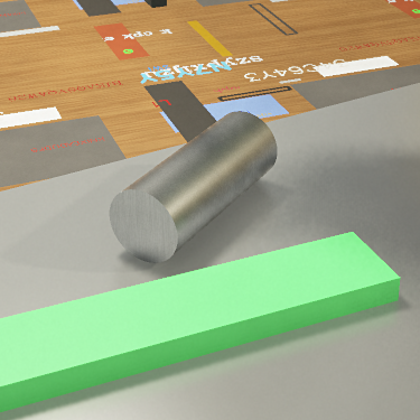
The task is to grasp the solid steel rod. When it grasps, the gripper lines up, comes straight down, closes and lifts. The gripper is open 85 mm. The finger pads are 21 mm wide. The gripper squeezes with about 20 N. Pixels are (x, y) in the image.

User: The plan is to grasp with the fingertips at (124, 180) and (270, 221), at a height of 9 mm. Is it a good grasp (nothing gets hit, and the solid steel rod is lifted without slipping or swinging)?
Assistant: Yes
